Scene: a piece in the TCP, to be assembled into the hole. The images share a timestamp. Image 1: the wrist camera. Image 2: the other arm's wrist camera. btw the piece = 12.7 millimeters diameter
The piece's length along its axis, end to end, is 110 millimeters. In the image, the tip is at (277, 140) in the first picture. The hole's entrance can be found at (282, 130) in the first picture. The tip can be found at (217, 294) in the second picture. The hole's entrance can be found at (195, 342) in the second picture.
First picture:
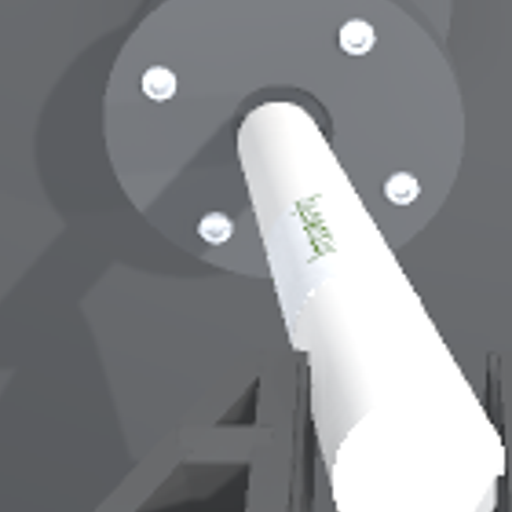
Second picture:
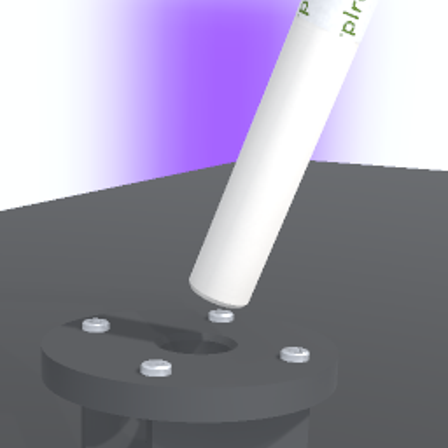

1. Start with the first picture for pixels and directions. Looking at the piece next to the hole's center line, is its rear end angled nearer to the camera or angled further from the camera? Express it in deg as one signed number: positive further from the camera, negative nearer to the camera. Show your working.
Tip at (277, 140)
50 mm back along its center line: (317, 234)
If it were straight, that would be at (247, 350)
The difference has a component of 107.8 px nearer to the camera
At about 6.64 px/mm, that's 107.8 / 6.64 = 16.2 mm
Its rear end leans asin(16.2 / 50) = 19° that way, so its tip points further from the camera
So: -19
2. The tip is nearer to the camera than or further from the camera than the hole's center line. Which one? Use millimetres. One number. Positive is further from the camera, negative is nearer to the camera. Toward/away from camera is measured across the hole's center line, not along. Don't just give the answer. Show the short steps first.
The first picture: tip at (277, 140), hole at (282, 130)
The second picture: tip at (217, 294), hole at (195, 342)
Let g be the gap along the axis, d the offset away from the first picture's camera, and s the offset to the right in the first picture
s ≈ -0.5 mm
In the first picture it looks 1.7 mm out along the axis: 0.51 g + 0.86 d = 1.7
In the second picture it looks 9.8 mm out along the axis: 0.97 g - 0.01 d - 0.26 s = 9.8
Solving: g = 9.9 mm, d = -3.9 mm
So: -3.9
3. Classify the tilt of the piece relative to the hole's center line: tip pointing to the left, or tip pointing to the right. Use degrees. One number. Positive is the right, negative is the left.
-7
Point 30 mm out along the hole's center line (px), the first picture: (267, 235)
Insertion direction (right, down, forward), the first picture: [0.04, -0.51, 0.86]
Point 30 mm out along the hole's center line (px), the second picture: (200, 193)
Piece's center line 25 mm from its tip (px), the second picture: (264, 180)
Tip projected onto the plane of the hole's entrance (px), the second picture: (215, 342)
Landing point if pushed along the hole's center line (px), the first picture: (282, 109)
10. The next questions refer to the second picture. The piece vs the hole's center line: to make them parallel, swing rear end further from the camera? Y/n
Yes
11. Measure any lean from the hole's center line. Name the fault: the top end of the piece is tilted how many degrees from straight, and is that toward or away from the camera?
7 degrees toward the camera
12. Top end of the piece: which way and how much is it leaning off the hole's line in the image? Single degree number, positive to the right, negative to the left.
19°
